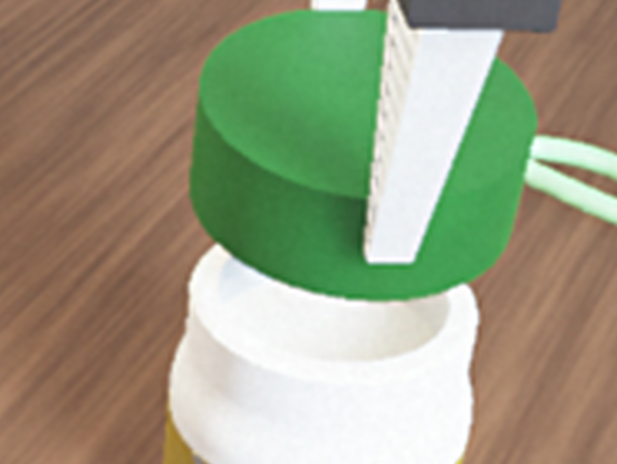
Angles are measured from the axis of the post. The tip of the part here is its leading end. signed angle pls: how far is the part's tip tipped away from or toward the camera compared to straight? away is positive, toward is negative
+5°
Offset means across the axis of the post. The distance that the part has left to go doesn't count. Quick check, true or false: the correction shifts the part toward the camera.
True
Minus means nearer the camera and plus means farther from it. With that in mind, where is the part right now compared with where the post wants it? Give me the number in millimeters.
+9.6 mm
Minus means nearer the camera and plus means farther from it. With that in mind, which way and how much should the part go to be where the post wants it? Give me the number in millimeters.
-9.6 mm
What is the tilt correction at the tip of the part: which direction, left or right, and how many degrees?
Right, 2°
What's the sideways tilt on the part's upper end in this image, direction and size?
Right, 2°
